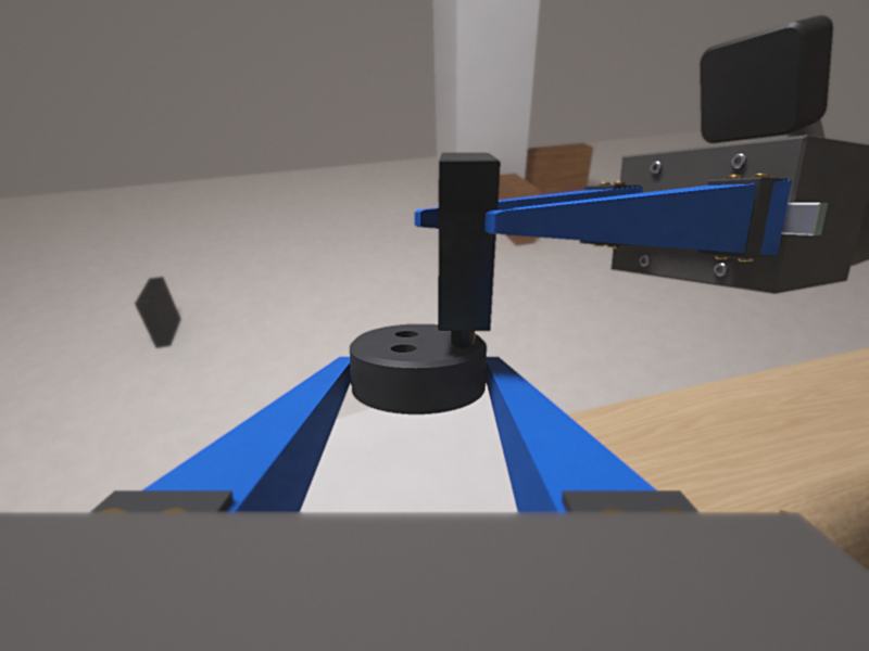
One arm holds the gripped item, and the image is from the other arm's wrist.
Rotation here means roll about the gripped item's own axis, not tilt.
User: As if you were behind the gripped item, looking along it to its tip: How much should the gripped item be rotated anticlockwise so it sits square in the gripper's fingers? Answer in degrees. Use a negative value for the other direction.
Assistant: 31
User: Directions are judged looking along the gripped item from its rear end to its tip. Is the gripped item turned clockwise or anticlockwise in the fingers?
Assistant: clockwise
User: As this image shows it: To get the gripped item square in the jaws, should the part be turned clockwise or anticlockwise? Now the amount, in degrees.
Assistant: anticlockwise, 31 deg
